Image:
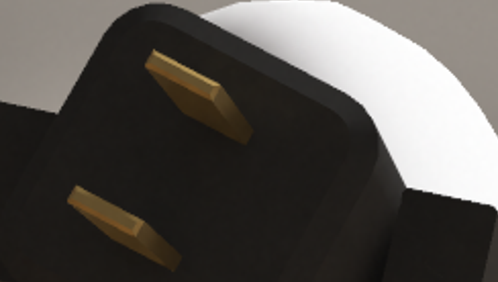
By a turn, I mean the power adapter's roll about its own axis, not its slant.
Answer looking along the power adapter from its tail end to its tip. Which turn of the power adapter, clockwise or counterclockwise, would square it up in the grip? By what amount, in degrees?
Clockwise, 16°
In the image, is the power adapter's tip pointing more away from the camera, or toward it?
Toward
